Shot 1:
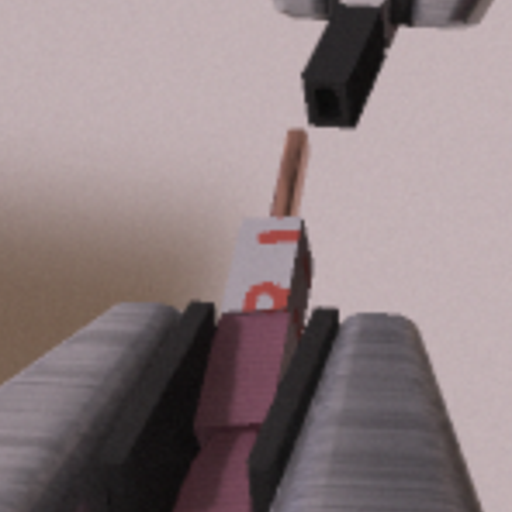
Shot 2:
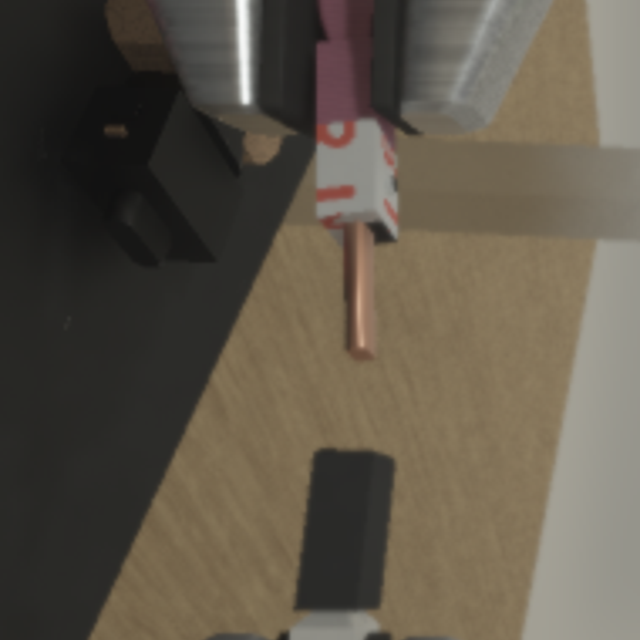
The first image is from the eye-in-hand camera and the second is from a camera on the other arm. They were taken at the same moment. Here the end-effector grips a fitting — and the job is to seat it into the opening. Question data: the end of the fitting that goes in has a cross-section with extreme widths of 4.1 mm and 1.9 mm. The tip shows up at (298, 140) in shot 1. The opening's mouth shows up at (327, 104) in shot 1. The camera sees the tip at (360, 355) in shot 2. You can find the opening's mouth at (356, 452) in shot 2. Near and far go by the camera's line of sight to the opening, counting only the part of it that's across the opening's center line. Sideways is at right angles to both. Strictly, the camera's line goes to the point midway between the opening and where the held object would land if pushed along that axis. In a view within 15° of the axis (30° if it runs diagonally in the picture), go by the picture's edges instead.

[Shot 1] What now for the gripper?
Tilt the fitting's rear end 11 degrees to the left and 2 degrees toward the viewer, pivoting on its tip. Move the fitting 1.1 mm to the right and 2.2 mm away from the viewer. Then push it straight in.
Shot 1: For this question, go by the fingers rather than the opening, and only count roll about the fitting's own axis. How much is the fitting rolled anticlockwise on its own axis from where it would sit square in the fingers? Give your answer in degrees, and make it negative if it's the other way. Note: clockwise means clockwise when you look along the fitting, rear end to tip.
0
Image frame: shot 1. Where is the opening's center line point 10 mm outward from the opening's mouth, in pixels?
(296, 170)
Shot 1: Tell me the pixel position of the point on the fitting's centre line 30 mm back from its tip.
(242, 429)
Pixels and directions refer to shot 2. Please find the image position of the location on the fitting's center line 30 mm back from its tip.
(356, 67)
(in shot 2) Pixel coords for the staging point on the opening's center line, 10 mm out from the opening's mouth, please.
(369, 341)
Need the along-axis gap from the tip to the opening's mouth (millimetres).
8.3 mm
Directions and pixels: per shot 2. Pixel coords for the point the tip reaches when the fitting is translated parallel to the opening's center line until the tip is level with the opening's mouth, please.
(349, 449)
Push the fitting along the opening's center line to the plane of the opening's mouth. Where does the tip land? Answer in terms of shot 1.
(324, 87)
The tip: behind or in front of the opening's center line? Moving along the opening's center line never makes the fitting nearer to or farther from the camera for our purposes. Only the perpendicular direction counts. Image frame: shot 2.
in front
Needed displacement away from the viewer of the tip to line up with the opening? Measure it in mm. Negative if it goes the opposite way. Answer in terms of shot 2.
2.3
